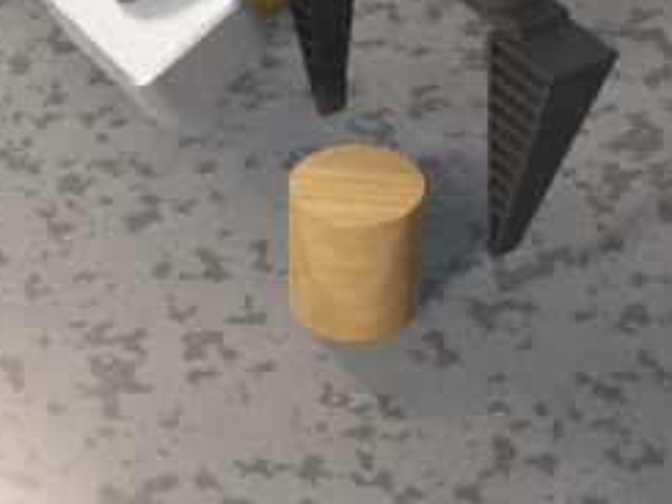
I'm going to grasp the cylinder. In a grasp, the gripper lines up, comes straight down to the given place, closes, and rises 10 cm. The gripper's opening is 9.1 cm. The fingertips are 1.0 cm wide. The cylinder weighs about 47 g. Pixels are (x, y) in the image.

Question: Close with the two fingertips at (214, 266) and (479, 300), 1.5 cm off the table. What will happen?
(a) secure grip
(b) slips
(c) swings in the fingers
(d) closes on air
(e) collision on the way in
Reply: a
